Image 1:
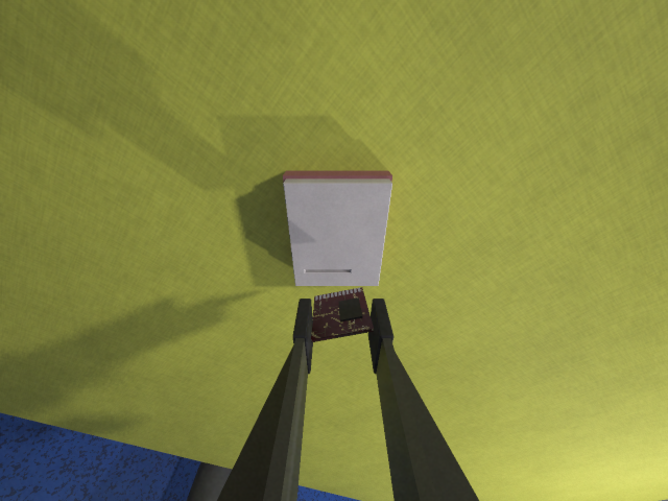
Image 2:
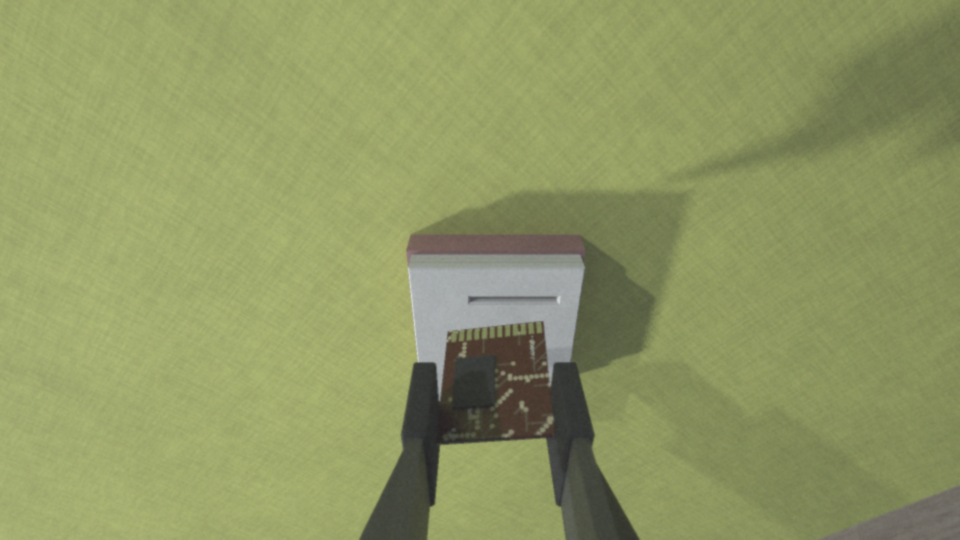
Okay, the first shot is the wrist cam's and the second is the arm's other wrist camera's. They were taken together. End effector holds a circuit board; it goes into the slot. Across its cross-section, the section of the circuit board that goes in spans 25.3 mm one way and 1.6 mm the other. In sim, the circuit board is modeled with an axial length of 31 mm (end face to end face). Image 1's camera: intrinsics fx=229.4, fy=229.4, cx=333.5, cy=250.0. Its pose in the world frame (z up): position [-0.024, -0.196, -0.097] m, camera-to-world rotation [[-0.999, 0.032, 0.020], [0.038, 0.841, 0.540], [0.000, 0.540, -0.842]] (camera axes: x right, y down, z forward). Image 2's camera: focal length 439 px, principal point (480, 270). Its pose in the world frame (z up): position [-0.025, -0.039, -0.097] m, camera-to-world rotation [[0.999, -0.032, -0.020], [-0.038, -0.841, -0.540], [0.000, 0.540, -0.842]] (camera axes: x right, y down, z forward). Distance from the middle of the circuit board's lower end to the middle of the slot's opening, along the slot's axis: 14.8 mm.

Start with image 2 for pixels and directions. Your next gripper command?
Tilt the circuit board's rear end 3 degrees to the right and 10 degrees nearer to the camera, pivoting on its leading end. Roll it 11 degrees clockwise, as seen from its rear end. Move the circuit board 0.006 m to the right and 0.003 m further from the camera. Then guide it straight in.

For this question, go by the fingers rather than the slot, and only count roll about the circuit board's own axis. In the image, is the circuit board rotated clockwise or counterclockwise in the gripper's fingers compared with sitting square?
counterclockwise
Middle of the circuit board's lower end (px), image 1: (338, 292)
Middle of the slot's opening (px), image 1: (327, 271)
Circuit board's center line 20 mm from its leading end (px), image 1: (340, 318)
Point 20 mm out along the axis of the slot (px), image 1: (326, 296)
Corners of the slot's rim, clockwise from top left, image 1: (305, 270), (350, 270), (350, 272), (305, 272)
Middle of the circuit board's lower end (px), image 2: (495, 327)
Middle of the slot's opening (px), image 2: (514, 300)
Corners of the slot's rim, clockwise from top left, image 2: (470, 297), (558, 297), (557, 303), (470, 303)
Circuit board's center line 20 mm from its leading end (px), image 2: (494, 395)
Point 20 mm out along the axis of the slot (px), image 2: (519, 347)
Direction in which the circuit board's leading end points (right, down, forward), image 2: [0.03, -0.67, 0.74]
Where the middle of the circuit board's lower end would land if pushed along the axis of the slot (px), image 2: (493, 294)
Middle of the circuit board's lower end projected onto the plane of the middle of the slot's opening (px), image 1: (338, 274)

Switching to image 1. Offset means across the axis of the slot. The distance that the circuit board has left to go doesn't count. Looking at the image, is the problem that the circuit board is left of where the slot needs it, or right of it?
It's right of it.

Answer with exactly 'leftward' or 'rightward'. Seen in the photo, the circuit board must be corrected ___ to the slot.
leftward
